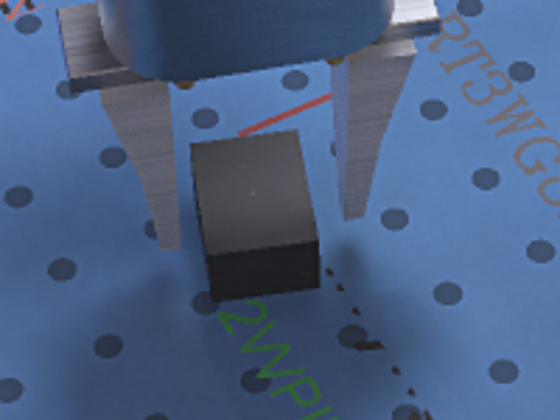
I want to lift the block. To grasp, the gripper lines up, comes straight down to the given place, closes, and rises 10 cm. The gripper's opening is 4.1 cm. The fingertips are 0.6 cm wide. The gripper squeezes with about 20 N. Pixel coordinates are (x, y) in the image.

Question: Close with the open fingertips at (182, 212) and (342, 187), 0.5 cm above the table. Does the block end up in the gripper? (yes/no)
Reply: yes
